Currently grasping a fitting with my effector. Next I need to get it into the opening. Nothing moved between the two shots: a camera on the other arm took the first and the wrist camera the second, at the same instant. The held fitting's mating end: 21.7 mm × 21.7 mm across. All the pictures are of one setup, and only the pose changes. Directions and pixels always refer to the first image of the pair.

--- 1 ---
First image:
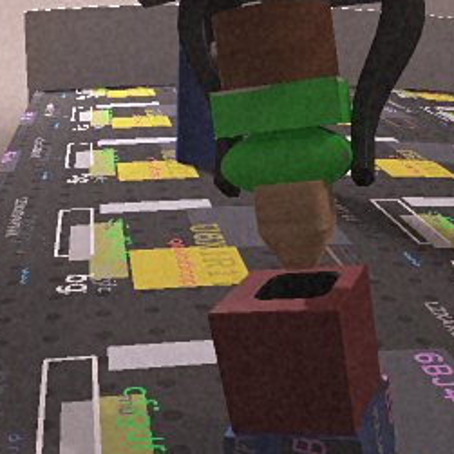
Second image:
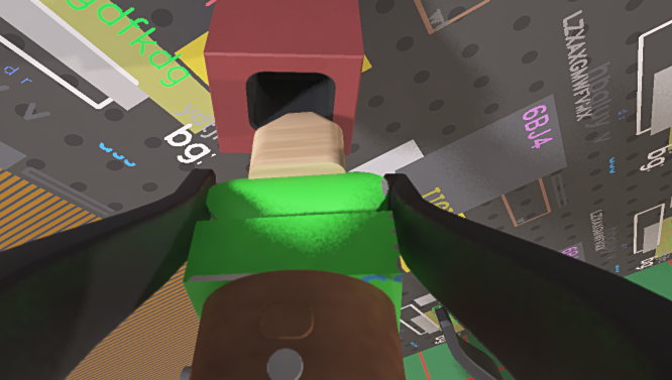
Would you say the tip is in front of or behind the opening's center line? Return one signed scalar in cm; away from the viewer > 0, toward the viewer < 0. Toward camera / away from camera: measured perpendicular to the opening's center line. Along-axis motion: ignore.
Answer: -0.26
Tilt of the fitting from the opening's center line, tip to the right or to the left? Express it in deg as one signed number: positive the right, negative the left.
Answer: -3
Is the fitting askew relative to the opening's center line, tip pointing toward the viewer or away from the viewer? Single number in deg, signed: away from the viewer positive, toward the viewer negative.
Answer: -8
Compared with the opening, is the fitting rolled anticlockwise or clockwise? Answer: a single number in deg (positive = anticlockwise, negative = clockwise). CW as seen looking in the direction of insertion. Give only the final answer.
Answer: 7
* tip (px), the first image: (303, 266)
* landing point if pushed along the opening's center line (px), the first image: (306, 286)

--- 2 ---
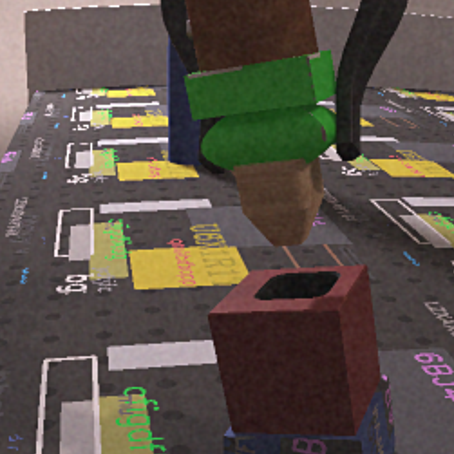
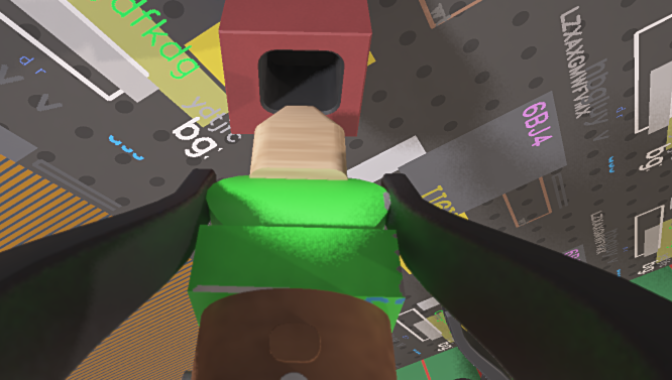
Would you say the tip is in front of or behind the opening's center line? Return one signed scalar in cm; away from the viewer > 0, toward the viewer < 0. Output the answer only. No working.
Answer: 0.00
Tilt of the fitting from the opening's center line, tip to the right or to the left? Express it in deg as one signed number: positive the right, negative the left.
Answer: 0
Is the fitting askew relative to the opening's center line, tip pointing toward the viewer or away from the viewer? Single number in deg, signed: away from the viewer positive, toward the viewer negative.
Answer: 0
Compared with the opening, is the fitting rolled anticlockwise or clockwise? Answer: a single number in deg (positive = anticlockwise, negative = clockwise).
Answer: 0
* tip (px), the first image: (290, 241)
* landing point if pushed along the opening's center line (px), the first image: (298, 285)
